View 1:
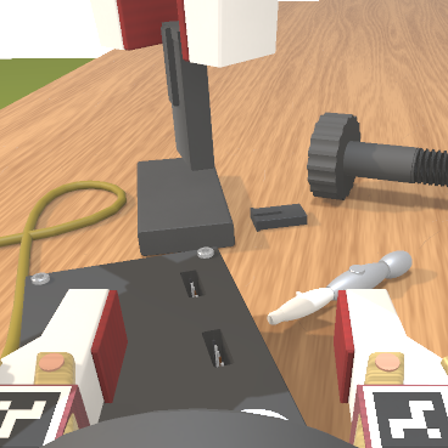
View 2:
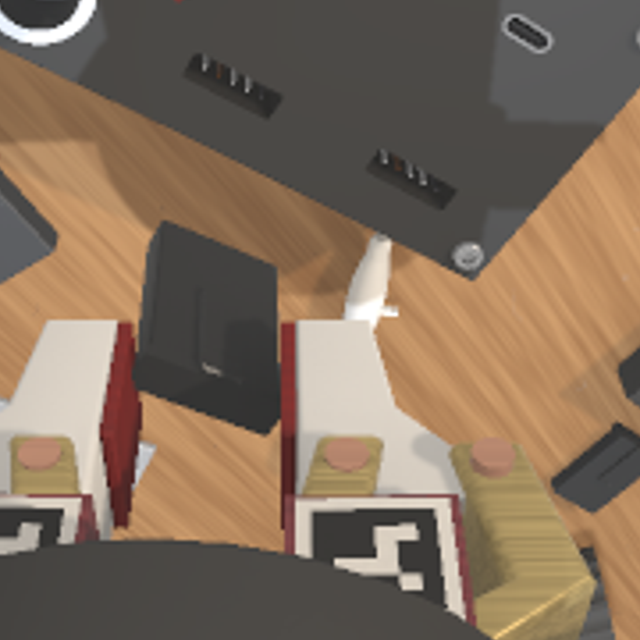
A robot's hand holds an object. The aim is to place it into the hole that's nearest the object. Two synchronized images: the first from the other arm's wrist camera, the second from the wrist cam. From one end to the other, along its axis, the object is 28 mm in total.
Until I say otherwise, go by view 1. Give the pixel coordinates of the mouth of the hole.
[217, 347]

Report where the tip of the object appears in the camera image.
[194, 159]

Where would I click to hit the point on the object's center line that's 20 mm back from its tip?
[186, 68]

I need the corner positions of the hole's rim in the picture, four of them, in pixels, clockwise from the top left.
[201, 332], [220, 328], [234, 363], [213, 367]

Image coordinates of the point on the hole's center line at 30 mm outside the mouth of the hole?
[208, 254]

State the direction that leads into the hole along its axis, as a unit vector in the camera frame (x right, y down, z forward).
[0.03, 0.83, 0.56]

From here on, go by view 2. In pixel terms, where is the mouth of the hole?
[232, 86]

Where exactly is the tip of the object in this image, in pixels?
[212, 255]

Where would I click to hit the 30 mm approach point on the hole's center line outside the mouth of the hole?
[227, 171]

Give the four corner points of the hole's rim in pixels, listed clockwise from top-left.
[196, 51], [284, 96], [268, 120], [180, 76]

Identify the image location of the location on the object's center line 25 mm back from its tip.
[208, 377]

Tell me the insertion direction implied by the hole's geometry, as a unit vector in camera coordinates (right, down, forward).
[-0.01, -0.67, 0.74]

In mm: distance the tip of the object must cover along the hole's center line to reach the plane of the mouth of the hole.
56.4 mm

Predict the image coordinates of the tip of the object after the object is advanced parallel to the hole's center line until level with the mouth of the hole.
[225, 75]

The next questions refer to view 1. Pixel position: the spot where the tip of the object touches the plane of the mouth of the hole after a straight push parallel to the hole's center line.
[214, 352]

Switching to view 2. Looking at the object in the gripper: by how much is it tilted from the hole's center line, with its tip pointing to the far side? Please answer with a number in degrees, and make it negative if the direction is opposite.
-1

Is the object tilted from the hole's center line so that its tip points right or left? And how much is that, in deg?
left, 1°

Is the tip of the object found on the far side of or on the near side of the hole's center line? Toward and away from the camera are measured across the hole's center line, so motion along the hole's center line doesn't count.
near side

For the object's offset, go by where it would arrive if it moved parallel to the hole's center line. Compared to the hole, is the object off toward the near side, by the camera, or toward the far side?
Toward the near side, 2.1 mm.

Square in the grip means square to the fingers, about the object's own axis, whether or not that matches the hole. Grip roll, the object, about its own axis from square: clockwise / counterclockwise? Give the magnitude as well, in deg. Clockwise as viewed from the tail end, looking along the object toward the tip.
clockwise, 29°
